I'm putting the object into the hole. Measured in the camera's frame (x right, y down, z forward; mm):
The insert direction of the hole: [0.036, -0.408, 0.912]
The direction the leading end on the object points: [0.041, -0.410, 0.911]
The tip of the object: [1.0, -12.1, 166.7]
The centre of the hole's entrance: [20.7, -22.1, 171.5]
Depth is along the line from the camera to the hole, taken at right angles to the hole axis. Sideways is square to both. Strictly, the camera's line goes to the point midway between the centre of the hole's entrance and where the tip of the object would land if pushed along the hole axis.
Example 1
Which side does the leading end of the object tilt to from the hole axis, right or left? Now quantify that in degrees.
0°

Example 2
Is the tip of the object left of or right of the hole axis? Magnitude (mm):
Left, 20 mm

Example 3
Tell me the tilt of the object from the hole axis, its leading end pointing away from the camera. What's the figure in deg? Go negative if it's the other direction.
0

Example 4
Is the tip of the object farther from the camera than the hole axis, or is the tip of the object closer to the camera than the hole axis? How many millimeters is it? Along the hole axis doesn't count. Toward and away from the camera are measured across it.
Farther, 5 mm
